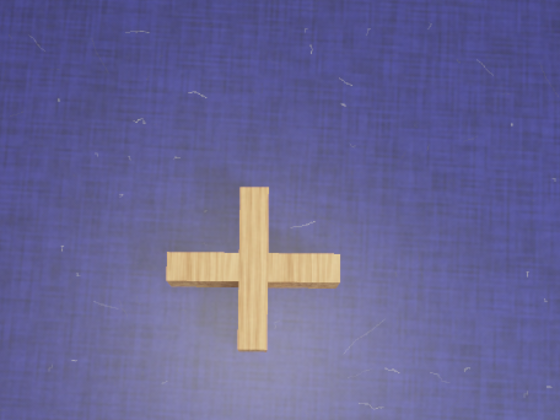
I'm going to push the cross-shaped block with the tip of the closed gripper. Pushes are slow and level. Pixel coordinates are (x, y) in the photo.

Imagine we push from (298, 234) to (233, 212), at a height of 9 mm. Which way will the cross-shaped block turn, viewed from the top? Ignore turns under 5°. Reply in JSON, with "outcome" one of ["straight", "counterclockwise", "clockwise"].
{"outcome": "counterclockwise"}
